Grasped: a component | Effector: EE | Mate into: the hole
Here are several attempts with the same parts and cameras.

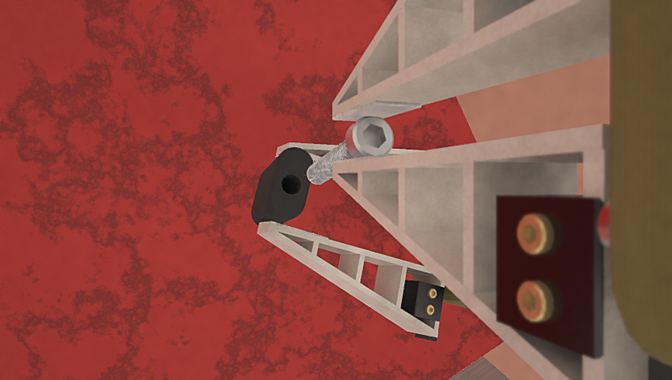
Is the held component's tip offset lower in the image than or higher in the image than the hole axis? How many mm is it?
0.0 mm
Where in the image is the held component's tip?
x=316, y=174
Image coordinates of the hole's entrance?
x=291, y=184
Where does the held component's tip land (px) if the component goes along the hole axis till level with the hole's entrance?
x=300, y=185
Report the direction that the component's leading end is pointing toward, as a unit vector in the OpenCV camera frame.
[-0.34, 0.17, 0.93]

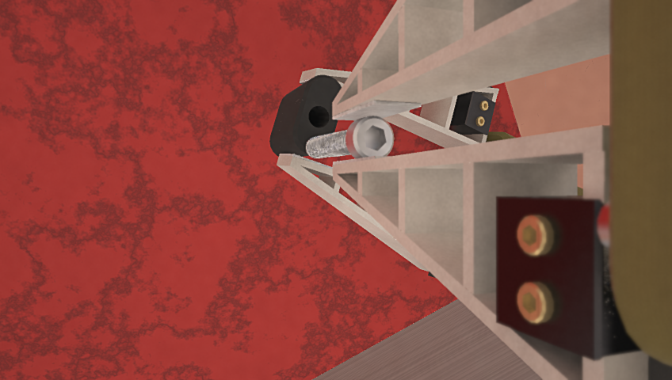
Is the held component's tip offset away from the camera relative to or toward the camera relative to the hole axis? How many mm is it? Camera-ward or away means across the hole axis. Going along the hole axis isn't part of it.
5.4 mm toward
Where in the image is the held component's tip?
x=315, y=147
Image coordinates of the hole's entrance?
x=318, y=116
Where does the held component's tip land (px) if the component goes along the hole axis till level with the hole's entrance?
x=314, y=148
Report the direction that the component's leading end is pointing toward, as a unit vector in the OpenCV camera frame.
[-0.35, -0.03, 0.94]

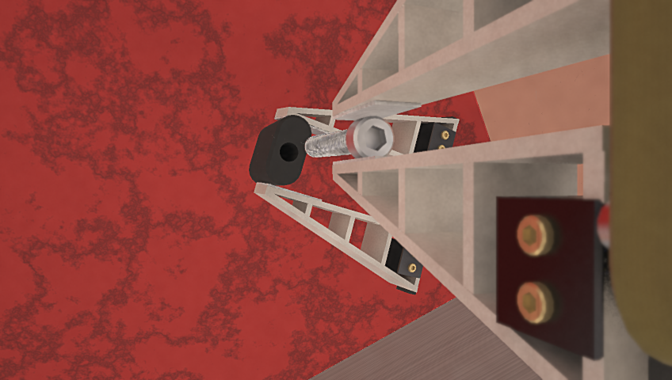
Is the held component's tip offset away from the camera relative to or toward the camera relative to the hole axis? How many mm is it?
1.7 mm away
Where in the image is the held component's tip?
x=314, y=146
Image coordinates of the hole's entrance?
x=289, y=152
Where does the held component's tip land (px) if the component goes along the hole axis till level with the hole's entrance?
x=293, y=152
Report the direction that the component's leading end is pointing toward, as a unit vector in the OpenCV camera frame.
[-0.36, -0.04, 0.93]

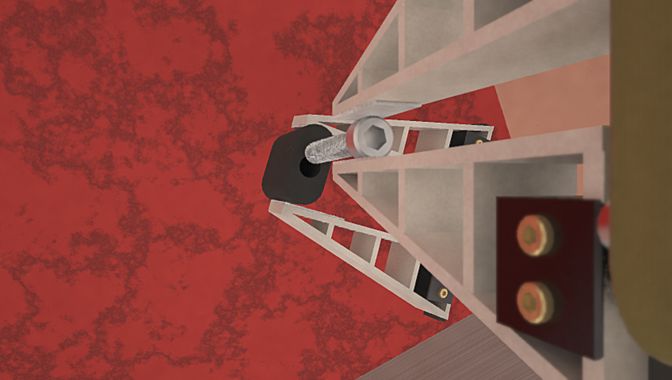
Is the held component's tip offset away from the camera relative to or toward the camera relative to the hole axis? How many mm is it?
2.6 mm away
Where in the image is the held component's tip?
x=314, y=153
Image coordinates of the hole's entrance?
x=310, y=166
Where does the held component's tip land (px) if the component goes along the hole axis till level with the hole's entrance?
x=314, y=153
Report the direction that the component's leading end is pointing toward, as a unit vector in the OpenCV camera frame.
[-0.35, 0.01, 0.94]

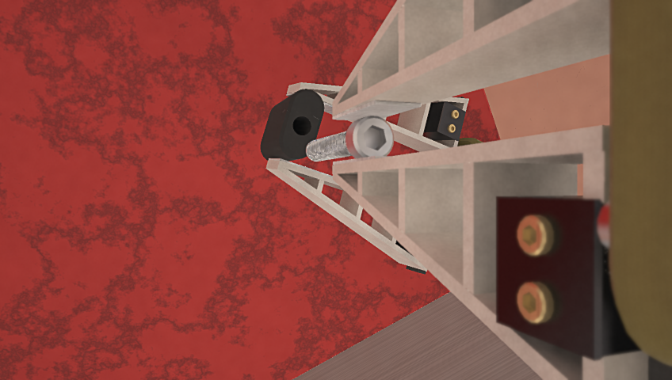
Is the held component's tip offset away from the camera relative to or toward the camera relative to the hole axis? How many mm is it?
7.0 mm toward
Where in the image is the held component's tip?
x=315, y=150
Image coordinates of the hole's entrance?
x=302, y=125
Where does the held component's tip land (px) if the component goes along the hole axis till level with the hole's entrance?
x=294, y=155
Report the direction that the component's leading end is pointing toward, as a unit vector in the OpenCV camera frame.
[-0.35, -0.01, 0.94]
